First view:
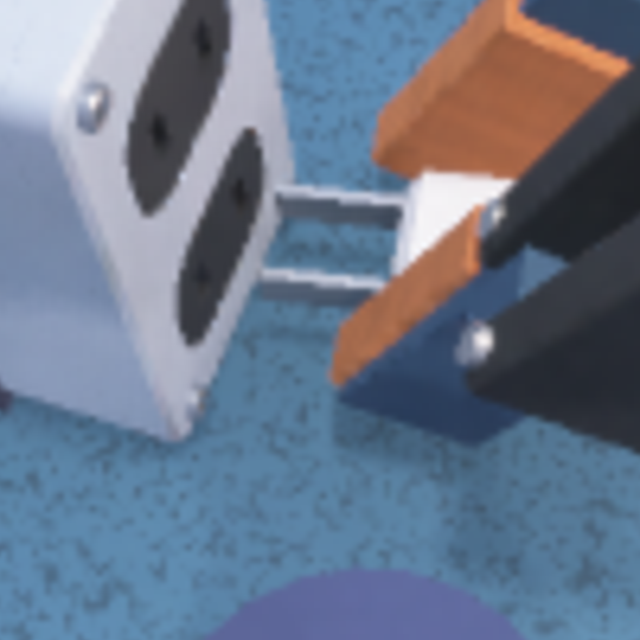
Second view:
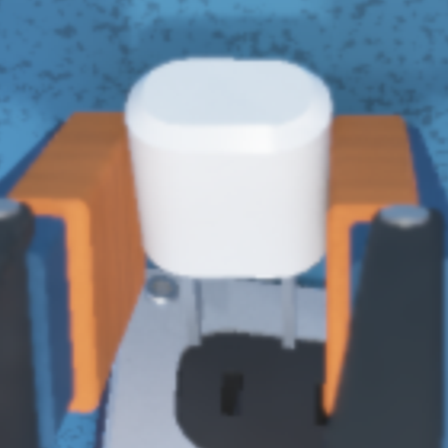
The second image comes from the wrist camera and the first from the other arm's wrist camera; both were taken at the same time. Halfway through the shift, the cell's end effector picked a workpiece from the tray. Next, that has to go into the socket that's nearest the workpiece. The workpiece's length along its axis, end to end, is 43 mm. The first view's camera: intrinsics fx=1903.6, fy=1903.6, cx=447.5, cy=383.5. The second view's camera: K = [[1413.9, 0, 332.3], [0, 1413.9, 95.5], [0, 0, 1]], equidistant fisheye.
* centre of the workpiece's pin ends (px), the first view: [267, 241]
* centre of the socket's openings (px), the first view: [222, 239]
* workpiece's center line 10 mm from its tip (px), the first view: [342, 249]
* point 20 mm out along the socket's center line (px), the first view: [370, 282]
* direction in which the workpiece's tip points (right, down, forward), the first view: [-0.99, -0.11, 0.09]
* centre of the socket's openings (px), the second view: [278, 397]
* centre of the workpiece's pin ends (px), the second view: [243, 330]
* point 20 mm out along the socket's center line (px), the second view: [305, 302]
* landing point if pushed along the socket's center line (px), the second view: [239, 344]
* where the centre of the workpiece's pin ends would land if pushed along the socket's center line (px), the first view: [245, 234]
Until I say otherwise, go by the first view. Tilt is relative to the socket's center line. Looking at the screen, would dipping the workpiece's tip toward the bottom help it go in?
No
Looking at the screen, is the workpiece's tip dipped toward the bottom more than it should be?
Yes
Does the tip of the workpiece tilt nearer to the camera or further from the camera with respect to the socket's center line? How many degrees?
nearer, 4.1 deg
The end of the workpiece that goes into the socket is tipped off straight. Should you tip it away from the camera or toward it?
away
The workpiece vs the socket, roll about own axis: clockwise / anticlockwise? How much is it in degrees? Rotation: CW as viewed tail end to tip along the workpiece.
clockwise, 1.3 deg
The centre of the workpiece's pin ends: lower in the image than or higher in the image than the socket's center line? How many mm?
higher, 1.4 mm
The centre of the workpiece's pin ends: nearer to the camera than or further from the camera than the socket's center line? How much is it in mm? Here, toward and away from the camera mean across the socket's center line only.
further, 9.9 mm
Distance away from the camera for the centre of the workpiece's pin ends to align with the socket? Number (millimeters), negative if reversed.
-9.9
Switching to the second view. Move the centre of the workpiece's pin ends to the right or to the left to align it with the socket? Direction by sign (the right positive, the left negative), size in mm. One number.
6.9
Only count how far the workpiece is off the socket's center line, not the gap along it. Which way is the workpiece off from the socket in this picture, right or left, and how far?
Left, 6.9 mm
